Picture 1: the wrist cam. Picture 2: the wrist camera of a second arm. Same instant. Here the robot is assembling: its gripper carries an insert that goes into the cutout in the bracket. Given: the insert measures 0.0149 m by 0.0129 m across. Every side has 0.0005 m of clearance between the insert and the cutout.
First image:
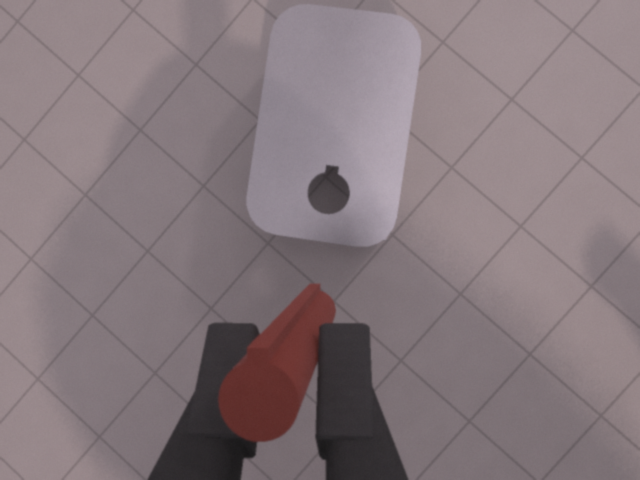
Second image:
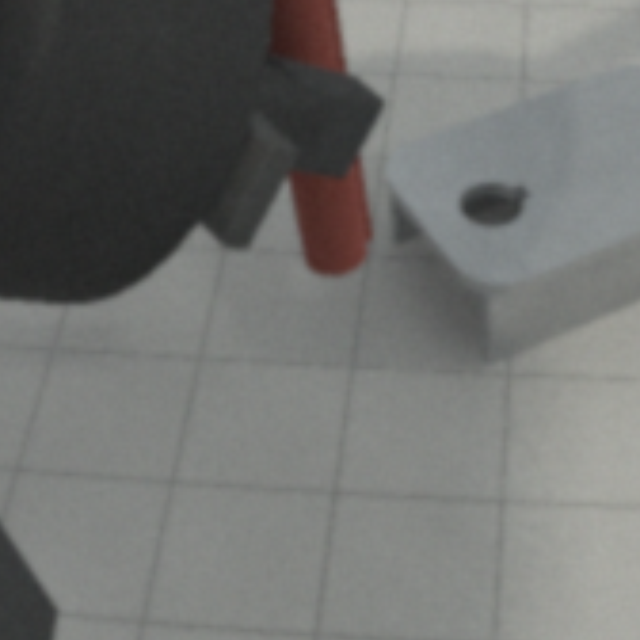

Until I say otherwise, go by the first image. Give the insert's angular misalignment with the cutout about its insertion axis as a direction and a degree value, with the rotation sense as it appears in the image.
anticlockwise 9 deg
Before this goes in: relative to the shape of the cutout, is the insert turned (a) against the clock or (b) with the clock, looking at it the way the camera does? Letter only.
a
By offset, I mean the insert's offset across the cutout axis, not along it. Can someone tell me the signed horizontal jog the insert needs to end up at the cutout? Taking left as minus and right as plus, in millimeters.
+3.9 mm
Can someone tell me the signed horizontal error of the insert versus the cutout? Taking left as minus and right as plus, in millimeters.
-3.9 mm
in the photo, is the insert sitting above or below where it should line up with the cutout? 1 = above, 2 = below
2
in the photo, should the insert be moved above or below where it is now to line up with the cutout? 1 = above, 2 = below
1
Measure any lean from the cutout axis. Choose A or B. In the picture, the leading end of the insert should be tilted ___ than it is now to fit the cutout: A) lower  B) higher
A
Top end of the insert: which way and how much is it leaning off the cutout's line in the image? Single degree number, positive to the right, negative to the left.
-3°
